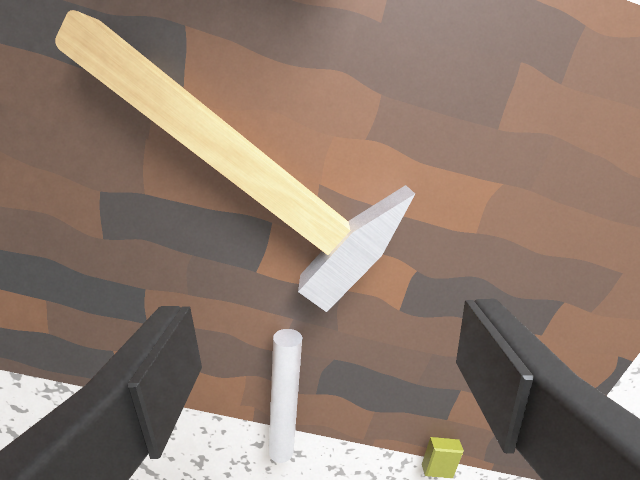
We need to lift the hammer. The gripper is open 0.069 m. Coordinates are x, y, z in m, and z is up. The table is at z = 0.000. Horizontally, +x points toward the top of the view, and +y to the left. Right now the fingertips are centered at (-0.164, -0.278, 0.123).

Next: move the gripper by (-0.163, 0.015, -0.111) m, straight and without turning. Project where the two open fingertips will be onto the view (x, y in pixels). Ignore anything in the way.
(256, 423) and (349, 422)

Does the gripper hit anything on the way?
No
